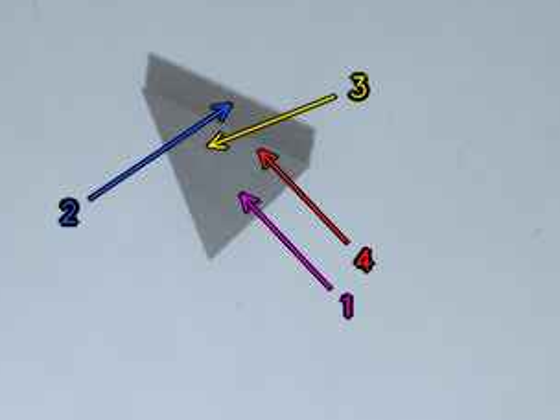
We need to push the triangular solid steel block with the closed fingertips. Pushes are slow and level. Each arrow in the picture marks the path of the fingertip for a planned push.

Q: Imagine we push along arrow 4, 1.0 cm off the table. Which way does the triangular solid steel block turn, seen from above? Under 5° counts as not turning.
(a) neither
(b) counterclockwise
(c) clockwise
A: b
